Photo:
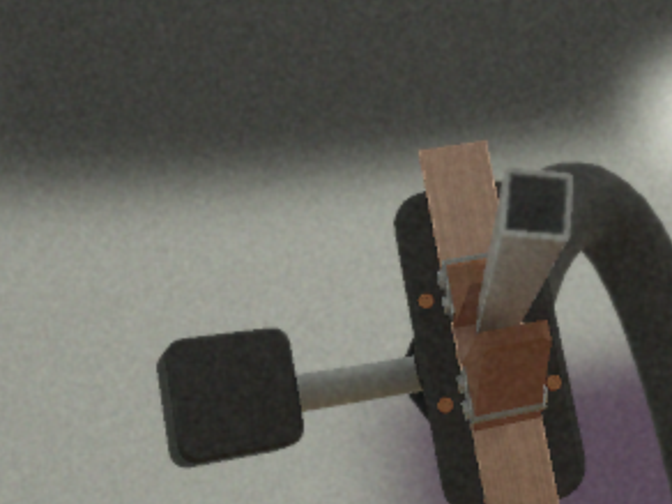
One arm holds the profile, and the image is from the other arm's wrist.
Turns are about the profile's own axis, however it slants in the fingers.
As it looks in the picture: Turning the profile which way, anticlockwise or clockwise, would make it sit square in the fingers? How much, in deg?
16 degrees anticlockwise
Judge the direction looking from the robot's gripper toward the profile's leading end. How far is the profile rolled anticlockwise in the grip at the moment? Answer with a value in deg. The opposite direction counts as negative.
16
